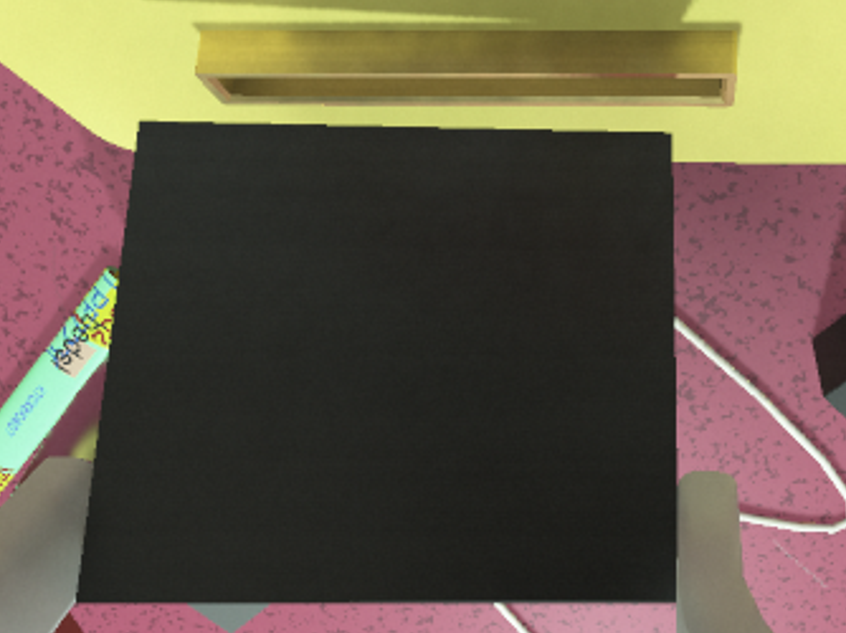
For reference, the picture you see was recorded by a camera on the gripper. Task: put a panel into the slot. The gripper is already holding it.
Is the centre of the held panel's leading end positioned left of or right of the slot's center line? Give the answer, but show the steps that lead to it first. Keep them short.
Leading end at (411, 133), slot at (468, 90)
Gap along the axis ≈ 9.3 mm
Pushed straight in, it lands at (417, 70)
Its miss has a component of 52.5 px left
Scale that way ≈ 7.29 px/mm
Offset = 52.5 / 7.29 = 7.2 mm
So: Left
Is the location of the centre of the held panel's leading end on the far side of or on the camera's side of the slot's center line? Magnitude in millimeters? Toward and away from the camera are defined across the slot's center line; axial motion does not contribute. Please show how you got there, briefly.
Leading end at (411, 133), slot at (468, 90)
Gap along the axis ≈ 9.3 mm
Pushed straight in, it lands at (417, 70)
Its miss has a component of 14.5 px towards the camera
Scale that way ≈ 3.16 px/mm
Offset = 14.5 / 3.16 = 4.6 mm
So: Camera's side, 4.6 mm
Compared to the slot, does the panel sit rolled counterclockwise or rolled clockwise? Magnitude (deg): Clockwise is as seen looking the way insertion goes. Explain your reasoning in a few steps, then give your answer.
Across its leading end, its midline runs from (145, 127) to (670, 139)
Matched to the slot, that would run from (157, 138) to (672, 128)
So it's rolled about 6° clockwise
So: Clockwise, 6 degrees
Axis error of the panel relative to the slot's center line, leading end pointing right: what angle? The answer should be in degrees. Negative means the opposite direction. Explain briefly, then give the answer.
Leading end at (411, 133)
50 mm back along its center line: (390, 513)
If it were straight, that would be at (379, 513)
The difference has a component of 10.9 px right
At about 8.38 px/mm, that's 10.9 / 8.38 = 1.3 mm
Its back end leans asin(1.3 / 50) = 1° that way, so its leading end points left
So: -1
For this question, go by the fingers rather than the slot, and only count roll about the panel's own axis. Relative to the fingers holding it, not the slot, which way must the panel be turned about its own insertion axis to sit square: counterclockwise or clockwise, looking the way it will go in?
Counterclockwise
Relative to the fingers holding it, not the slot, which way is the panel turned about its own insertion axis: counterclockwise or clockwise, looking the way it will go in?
Clockwise
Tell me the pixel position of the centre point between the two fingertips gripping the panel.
(391, 503)
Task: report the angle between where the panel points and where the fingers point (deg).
49 degrees
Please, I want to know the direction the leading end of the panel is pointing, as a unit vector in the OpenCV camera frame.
[0.00, -0.96, 0.27]
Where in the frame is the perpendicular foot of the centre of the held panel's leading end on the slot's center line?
(463, 151)
